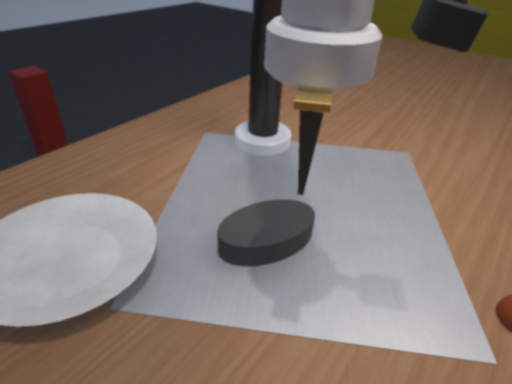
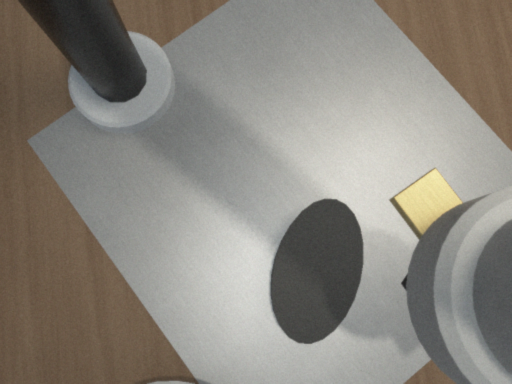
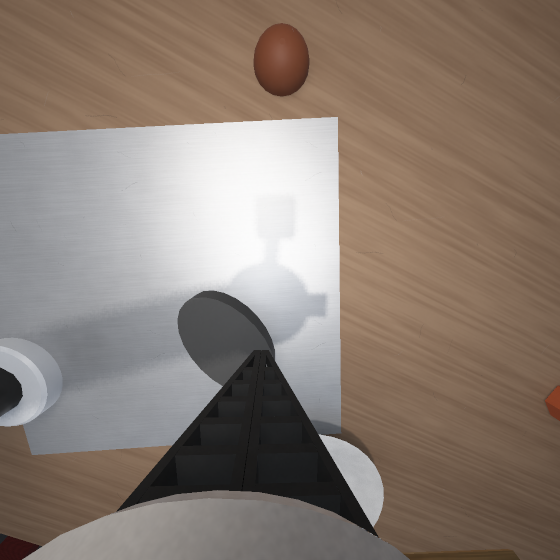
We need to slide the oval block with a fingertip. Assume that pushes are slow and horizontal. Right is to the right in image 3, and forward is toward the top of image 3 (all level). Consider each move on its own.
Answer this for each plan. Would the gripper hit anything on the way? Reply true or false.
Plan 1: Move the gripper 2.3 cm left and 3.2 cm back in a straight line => false
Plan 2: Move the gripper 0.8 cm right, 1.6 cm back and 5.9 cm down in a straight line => false
